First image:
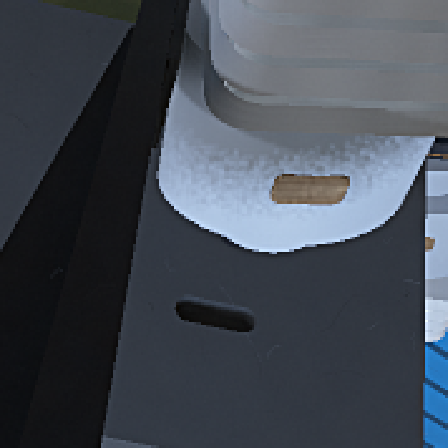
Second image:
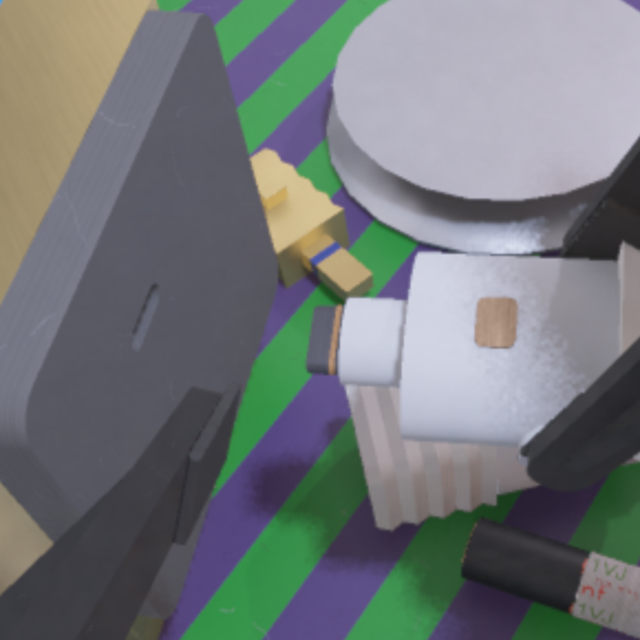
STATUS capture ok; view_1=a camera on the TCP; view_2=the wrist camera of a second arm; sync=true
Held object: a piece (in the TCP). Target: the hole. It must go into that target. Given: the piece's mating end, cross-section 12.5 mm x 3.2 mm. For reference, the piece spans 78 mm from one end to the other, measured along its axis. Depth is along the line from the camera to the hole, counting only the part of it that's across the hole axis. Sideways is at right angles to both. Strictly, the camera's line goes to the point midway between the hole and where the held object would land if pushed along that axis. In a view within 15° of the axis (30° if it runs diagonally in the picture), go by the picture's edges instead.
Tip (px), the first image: (263, 238)
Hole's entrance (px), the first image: (215, 314)
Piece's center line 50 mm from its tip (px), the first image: (334, 25)
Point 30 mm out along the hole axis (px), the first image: (254, 230)
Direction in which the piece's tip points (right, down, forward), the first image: [-0.15, 0.65, 0.74]
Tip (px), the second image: (311, 339)
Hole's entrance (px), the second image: (146, 316)
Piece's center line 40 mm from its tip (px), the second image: (550, 351)
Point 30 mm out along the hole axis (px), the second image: (315, 335)
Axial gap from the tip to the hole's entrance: 29.8 mm
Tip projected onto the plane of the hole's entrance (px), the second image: (142, 320)
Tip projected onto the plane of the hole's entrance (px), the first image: (223, 320)

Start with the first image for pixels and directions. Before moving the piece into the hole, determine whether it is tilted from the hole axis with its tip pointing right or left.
Right

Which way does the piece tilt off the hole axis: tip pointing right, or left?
Right

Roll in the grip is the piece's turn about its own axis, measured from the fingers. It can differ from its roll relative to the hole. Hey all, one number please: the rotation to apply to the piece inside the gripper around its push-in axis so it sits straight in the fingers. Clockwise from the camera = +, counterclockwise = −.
10.0°

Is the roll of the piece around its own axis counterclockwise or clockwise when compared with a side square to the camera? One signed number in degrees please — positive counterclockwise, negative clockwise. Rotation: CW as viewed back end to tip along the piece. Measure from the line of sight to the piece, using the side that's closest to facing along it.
20.4

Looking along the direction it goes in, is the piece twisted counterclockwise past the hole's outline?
Yes.

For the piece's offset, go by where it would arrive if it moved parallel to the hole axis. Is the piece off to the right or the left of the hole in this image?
The right

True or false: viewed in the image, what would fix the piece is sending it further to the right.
False

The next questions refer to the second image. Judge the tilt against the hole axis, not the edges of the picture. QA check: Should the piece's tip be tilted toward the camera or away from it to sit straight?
The tip should be tilted 2.0° away from the camera.

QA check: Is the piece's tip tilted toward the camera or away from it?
The tip is tilted 2.0° toward the camera.
